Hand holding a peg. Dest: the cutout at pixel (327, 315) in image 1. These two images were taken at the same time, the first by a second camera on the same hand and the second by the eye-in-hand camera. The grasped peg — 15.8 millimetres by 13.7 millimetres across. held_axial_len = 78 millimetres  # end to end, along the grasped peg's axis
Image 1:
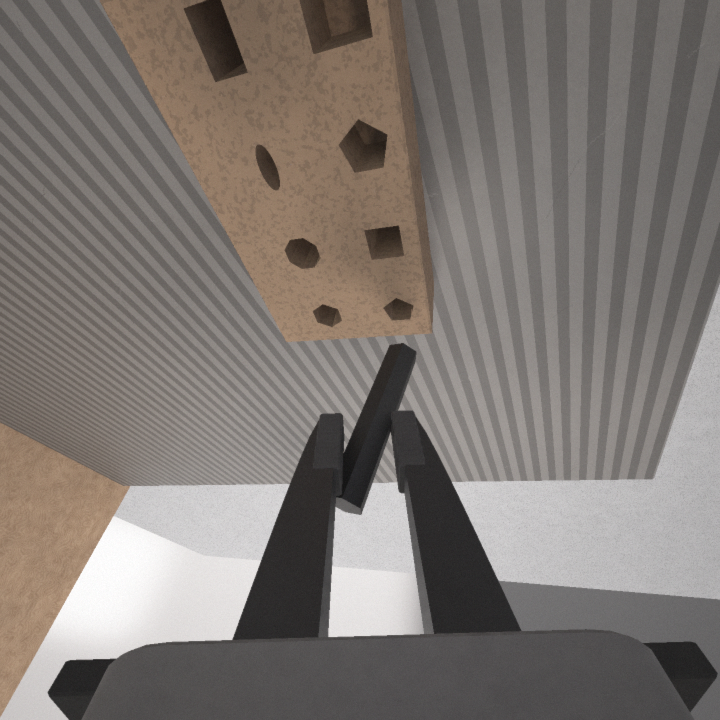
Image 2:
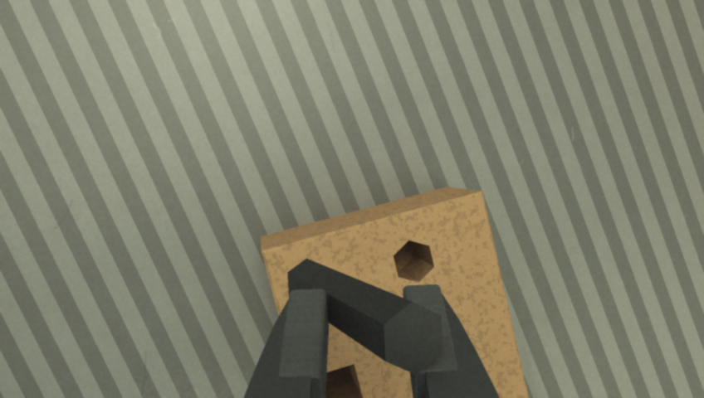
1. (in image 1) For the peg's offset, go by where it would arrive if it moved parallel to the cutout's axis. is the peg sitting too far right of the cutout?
yes

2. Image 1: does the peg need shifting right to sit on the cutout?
no

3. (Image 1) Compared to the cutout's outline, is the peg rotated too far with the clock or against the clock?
with

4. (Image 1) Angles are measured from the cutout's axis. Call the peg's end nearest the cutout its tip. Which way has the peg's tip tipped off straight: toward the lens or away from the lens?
Toward the lens, by 3°.

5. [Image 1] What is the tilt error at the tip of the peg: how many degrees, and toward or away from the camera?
3° toward the camera

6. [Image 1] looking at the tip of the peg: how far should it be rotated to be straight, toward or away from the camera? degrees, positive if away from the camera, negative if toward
+3°

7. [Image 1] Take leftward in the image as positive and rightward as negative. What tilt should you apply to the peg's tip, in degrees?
11°

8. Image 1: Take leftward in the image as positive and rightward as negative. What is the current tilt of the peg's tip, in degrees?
-11°

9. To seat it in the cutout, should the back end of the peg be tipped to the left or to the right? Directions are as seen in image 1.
right

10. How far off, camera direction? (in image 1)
7 mm too close to the camera.

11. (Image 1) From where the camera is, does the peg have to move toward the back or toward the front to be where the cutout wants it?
back

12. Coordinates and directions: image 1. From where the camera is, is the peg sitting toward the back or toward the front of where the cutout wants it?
front
